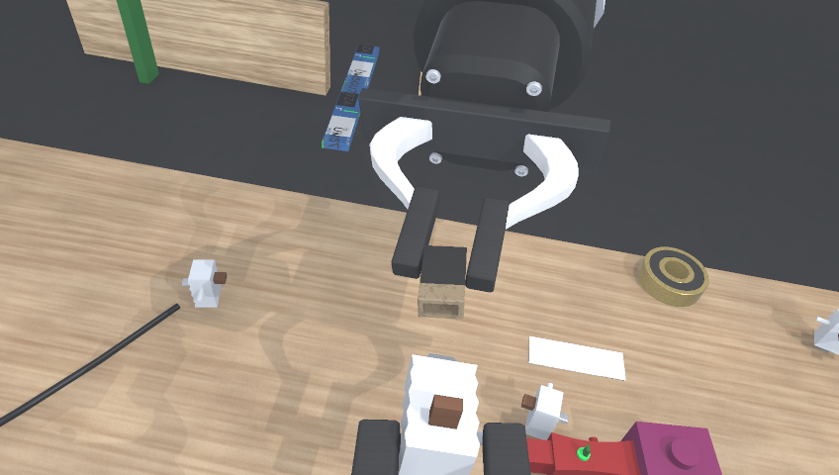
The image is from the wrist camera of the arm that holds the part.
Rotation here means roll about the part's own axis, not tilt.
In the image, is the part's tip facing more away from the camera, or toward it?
away
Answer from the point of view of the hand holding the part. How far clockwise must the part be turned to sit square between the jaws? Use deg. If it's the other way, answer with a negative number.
-11
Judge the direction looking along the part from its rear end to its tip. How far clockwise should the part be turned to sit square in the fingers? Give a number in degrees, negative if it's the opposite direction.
-11
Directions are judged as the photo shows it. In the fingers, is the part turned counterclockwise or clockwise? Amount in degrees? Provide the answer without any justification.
clockwise, 11 degrees
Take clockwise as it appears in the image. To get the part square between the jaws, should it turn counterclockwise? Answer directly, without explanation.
yes
